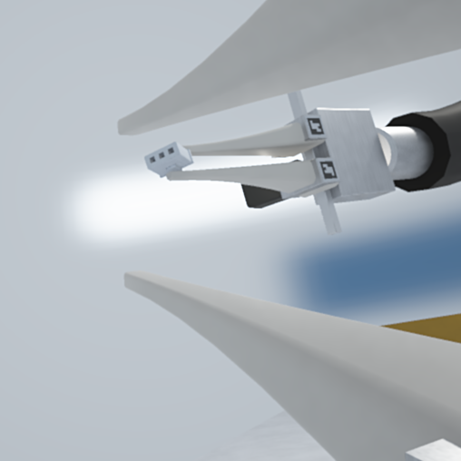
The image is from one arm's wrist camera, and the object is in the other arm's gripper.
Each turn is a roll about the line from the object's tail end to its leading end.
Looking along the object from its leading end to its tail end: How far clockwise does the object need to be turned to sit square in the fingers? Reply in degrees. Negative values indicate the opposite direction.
7.7
